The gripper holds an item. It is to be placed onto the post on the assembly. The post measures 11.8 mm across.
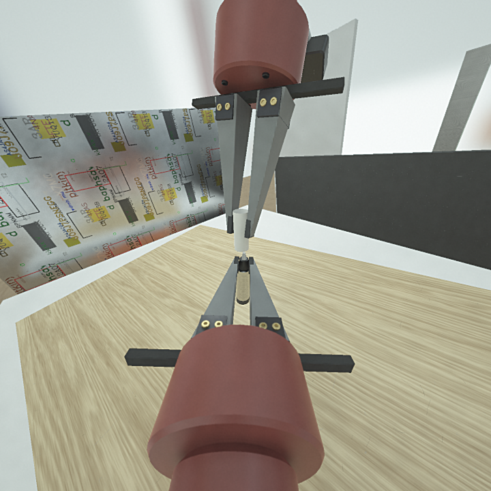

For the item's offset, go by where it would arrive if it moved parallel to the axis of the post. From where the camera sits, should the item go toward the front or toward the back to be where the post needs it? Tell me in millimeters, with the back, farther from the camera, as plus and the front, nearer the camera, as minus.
+8.1 mm
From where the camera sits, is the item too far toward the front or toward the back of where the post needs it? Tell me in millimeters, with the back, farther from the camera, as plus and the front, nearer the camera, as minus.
-8.1 mm
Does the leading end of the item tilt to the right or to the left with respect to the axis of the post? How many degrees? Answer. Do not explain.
2 degrees right
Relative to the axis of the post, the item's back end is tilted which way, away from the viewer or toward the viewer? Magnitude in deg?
2 degrees away
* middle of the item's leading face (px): [241, 248]
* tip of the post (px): [244, 252]
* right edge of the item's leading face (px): [248, 248]
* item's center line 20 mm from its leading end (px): [241, 231]
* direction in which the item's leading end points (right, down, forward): [0.01, 0.88, 0.48]
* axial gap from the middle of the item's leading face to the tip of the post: 10.3 mm
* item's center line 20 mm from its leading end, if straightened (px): [242, 231]
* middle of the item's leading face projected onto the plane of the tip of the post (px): [241, 256]
